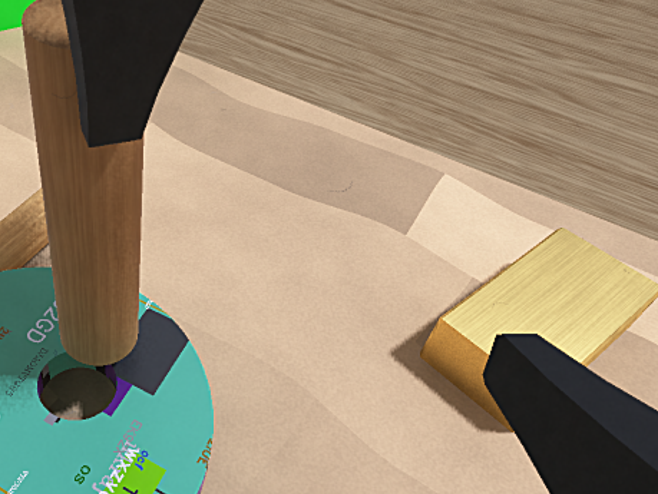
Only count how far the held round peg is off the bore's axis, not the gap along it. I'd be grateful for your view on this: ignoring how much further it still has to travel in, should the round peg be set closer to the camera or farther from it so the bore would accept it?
closer
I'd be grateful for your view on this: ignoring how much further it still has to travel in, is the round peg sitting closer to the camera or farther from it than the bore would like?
farther
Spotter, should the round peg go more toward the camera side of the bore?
Yes
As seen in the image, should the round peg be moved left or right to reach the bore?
Left
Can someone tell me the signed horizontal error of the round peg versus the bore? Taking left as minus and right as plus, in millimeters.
+5.7 mm
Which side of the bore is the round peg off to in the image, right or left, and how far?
Right, 5.7 mm
